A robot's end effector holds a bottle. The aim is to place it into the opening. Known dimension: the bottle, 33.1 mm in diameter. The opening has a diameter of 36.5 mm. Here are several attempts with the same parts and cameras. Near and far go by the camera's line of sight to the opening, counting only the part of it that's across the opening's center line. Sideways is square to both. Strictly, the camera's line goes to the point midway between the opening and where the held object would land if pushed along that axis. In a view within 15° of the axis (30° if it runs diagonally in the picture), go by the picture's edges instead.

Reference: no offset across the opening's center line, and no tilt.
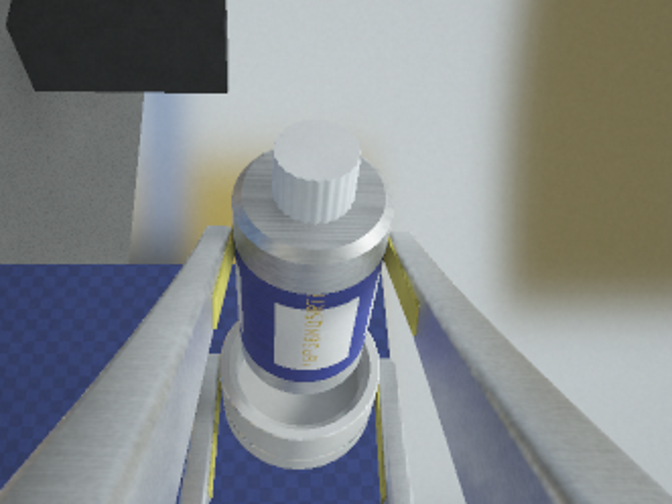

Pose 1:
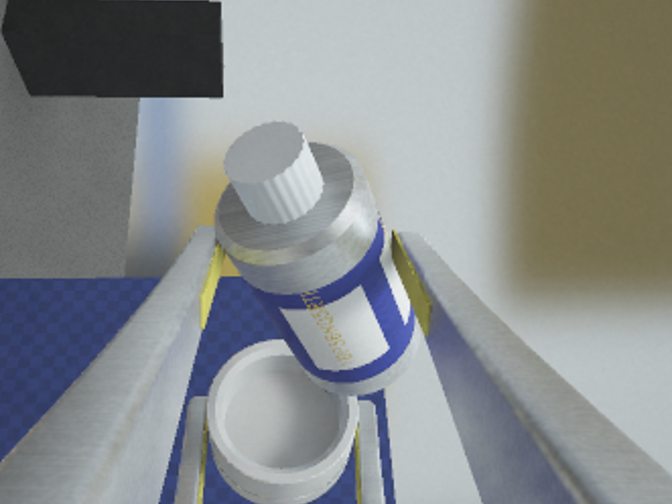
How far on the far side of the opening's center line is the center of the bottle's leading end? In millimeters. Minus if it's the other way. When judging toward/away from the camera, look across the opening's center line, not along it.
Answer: 7

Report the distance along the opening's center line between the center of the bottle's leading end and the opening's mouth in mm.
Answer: 32 mm

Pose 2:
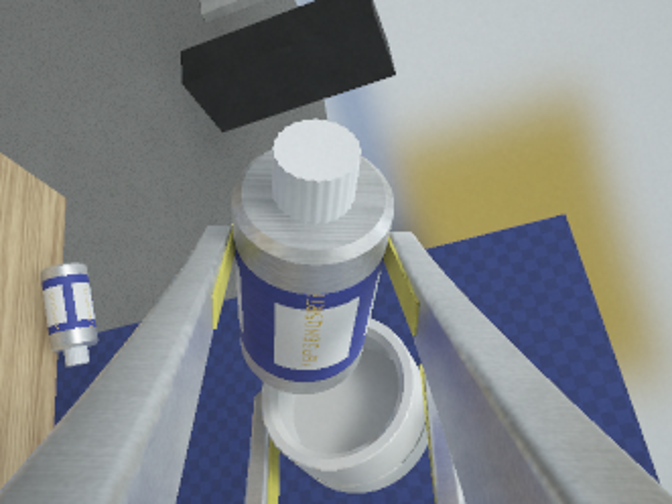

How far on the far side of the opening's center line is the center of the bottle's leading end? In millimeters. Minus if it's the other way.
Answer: 8

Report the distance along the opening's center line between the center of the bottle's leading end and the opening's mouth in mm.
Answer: 16 mm

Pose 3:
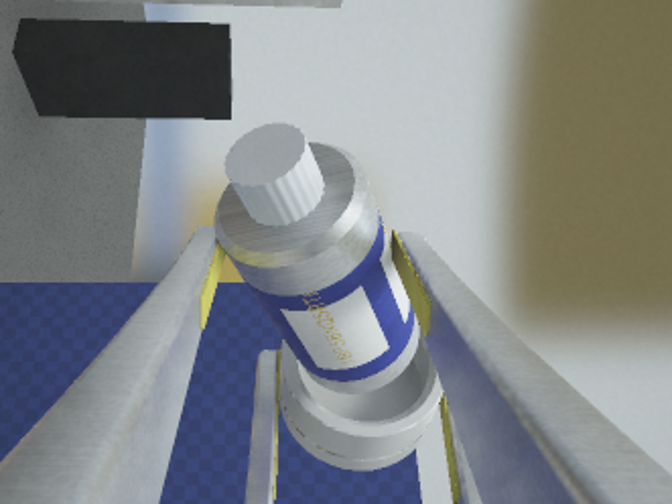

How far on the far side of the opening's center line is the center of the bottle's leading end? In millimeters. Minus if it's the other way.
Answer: 0

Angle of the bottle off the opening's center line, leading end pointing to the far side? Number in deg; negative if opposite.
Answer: 6

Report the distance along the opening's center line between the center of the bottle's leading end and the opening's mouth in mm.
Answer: 7 mm

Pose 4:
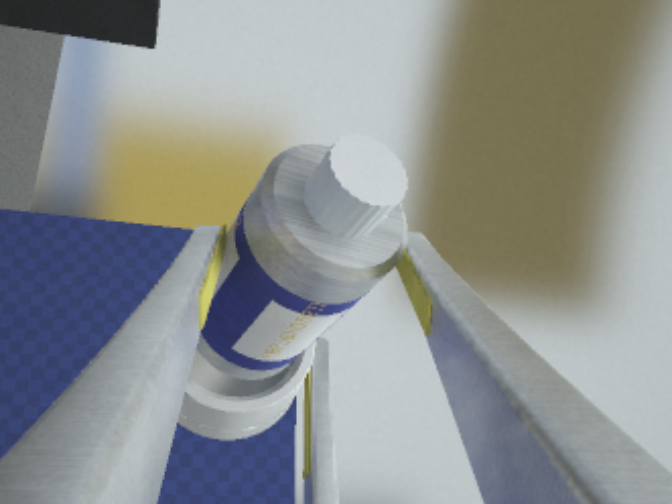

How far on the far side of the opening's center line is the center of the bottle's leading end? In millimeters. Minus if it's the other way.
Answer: -1

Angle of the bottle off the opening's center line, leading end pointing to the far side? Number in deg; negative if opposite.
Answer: 0

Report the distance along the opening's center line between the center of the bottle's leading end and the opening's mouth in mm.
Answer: 7 mm

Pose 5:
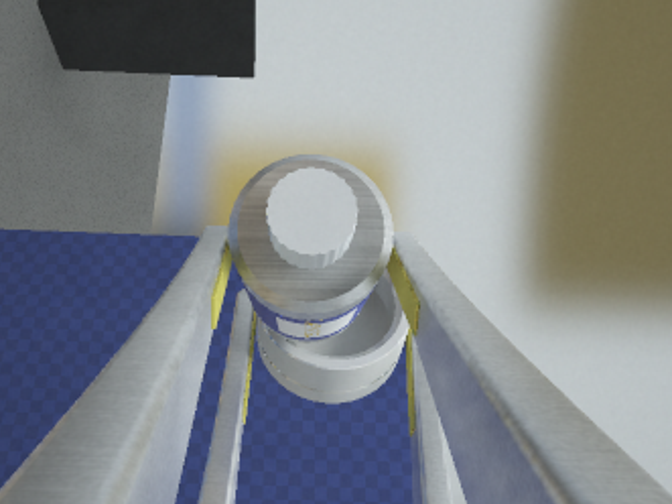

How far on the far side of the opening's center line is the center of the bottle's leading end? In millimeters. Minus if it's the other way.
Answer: -1

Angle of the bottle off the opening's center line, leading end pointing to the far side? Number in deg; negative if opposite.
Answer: 22

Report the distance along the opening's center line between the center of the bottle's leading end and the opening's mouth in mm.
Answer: 6 mm

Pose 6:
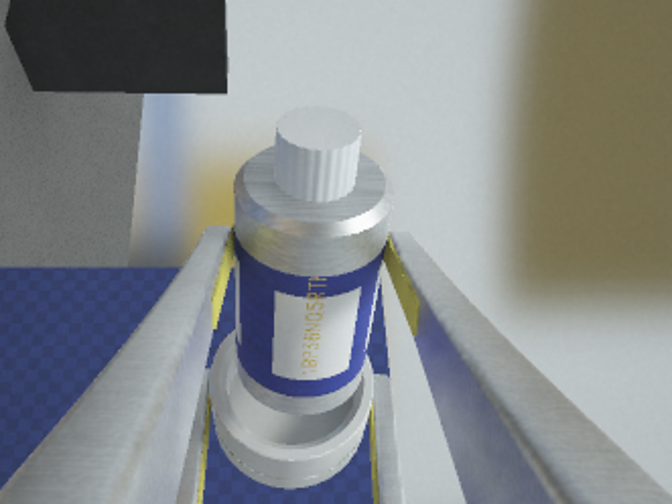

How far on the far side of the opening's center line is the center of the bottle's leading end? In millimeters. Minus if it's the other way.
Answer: -2

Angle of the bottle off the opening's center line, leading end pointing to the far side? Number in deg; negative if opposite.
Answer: -11

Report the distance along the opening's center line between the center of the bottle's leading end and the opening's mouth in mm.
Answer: 11 mm

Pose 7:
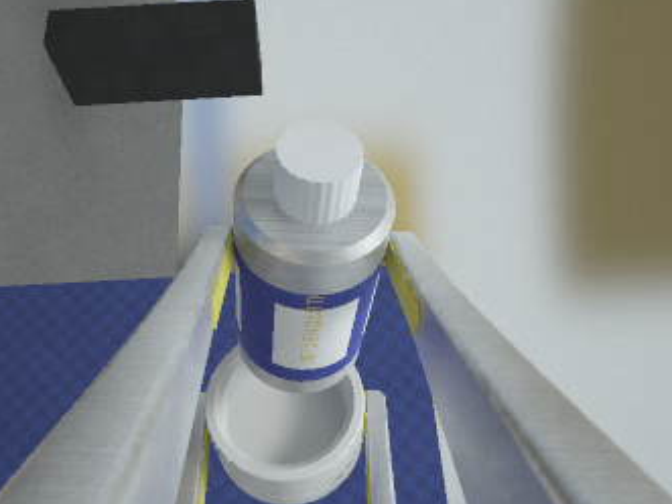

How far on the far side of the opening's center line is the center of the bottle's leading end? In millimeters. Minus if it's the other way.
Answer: 8

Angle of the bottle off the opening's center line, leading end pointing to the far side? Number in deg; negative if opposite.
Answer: 1

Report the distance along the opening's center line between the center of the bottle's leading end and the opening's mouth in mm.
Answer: 18 mm
